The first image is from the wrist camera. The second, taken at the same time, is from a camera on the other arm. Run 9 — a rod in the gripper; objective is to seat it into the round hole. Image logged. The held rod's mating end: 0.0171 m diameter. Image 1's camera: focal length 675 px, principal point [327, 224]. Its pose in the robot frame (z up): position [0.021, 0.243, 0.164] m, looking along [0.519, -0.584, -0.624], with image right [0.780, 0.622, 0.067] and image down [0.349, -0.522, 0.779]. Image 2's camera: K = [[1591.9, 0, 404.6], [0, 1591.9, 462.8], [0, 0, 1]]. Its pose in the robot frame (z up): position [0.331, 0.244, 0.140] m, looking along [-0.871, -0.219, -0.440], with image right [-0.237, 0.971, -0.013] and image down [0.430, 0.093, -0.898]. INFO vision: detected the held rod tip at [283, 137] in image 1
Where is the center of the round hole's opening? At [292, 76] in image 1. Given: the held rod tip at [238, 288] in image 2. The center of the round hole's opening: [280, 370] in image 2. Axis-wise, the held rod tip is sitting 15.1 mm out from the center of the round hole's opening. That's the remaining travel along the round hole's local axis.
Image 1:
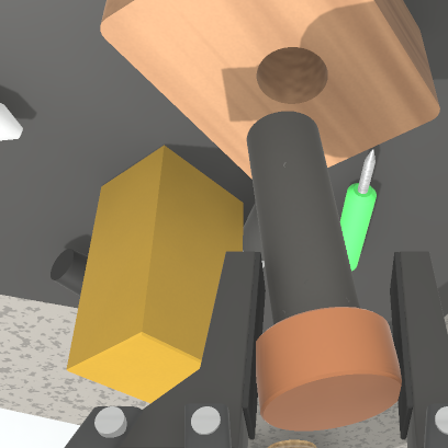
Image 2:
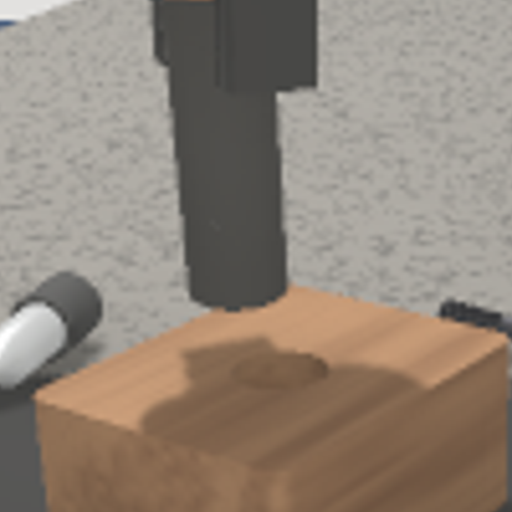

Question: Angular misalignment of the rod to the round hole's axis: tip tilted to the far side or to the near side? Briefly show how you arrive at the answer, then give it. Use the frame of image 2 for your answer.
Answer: If it were straight, the rod would be seen about 70° from end-on
It's seen about 64° from end-on
Its tail end leans 70 - 64 = 6° to the near side, so its tip points to the far side
=> Far side
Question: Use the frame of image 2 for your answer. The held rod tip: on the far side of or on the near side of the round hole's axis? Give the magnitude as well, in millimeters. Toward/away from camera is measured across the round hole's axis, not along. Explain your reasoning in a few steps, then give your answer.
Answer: Image 2: tip at [238, 288], round hole at [280, 370]
Image 1: tip at [283, 137], round hole at [292, 76]
Let g be the gap along the axis, d the offset away from image 2's camera, and s the offset to the right in image 2
s ≈ -6.4 mm
In image 2 it looks 14.3 mm out along the axis: 0.92 g + 0.38 d = 14.3
In image 1 it looks -3.0 mm across the axis (right is positive): -0.95 d + 0.33 s = -3.0
Solving: g = 15.2 mm, d = 0.9 mm
=> Far side, 0.9 mm
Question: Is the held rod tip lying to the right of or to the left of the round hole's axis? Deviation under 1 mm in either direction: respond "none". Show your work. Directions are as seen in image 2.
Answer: Tip at [238, 288], round hole at [280, 370]
Gap along the axis ≈ 15.1 mm
Pushed straight in, it lands at [243, 369]
Its miss has a component of 36.5 px left
Scale that way ≈ 5.75 px/mm
Offset = 36.5 / 5.75 = 6.3 mm
=> Left
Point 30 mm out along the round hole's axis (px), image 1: [297, 166]
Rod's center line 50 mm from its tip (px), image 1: [318, 325]
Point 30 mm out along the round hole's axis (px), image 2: [271, 203]
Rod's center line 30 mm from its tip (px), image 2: [225, 119]
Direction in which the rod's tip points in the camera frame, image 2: [0.01, 0.84, 0.54]
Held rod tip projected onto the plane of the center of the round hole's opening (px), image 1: [281, 95]
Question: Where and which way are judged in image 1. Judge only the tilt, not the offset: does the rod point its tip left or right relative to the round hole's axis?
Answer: Left
